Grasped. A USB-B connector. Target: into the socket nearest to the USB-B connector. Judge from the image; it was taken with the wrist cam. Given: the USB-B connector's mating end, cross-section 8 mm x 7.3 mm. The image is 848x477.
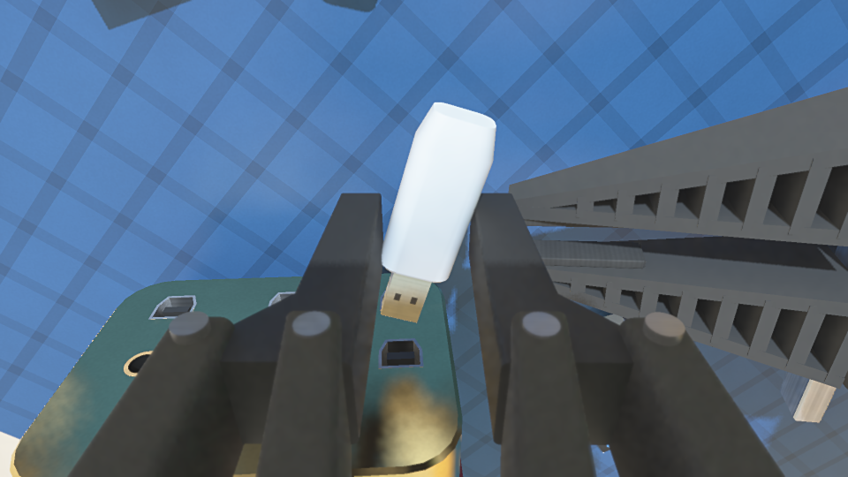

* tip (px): [399, 308]
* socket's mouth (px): [400, 352]
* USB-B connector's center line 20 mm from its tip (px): [424, 233]
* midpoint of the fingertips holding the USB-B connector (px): [426, 226]
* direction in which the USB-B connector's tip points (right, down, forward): [-0.28, 0.83, 0.48]
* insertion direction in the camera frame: [0.00, 0.86, 0.51]
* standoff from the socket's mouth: 12 mm
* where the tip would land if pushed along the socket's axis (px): [400, 350]

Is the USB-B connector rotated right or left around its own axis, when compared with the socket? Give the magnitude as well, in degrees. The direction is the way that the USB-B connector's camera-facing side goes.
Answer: 4° left

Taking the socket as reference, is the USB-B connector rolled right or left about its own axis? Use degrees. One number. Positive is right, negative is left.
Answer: -4

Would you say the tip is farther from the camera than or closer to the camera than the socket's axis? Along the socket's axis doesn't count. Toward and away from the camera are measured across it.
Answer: farther

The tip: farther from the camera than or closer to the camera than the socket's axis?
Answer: farther

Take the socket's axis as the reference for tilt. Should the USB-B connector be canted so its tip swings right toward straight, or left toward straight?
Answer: Right

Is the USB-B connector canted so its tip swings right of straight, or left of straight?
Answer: Left
